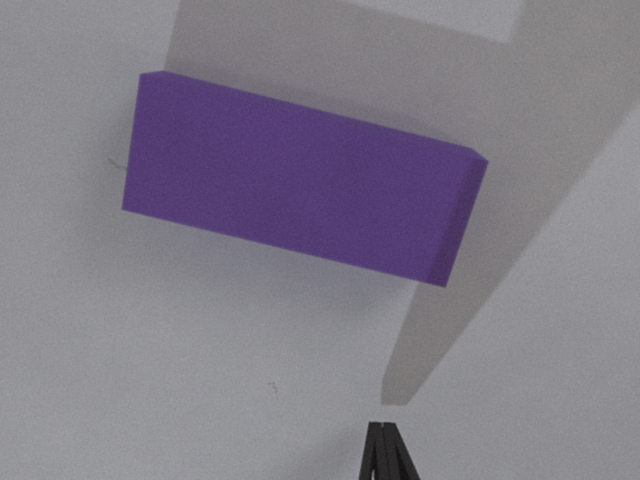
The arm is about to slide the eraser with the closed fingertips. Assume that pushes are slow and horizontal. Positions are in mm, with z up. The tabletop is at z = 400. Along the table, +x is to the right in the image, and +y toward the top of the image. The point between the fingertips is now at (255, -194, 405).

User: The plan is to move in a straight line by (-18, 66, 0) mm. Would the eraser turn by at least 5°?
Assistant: Yes.
